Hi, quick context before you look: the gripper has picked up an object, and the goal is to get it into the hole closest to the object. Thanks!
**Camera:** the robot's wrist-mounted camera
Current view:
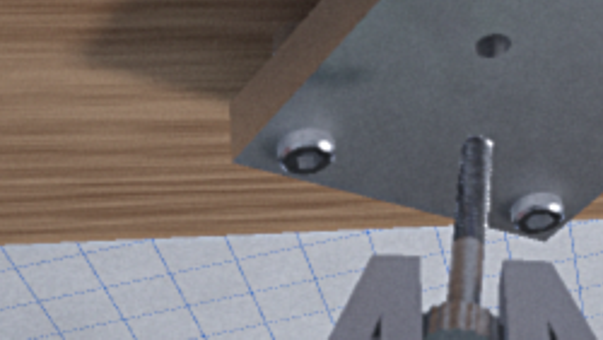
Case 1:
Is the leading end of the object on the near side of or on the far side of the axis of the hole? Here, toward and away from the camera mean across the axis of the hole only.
far side
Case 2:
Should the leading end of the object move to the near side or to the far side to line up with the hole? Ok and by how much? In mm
near side, 2.9 mm
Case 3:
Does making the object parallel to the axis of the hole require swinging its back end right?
yes
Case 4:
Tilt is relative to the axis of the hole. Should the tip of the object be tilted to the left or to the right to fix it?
The tip should be tilted to the left.
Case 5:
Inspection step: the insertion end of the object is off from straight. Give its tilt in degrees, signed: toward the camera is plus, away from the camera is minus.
-11.6°
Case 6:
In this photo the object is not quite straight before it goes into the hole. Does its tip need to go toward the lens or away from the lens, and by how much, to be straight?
Toward the lens, 11.6°
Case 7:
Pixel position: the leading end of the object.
[477, 146]
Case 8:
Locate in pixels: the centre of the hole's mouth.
[492, 46]
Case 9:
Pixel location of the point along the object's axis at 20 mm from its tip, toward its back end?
[461, 329]
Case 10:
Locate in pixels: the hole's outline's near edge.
[490, 34]
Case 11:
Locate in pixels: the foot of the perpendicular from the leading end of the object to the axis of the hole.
[509, 120]
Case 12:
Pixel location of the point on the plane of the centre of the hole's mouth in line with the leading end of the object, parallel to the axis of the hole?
[462, 71]
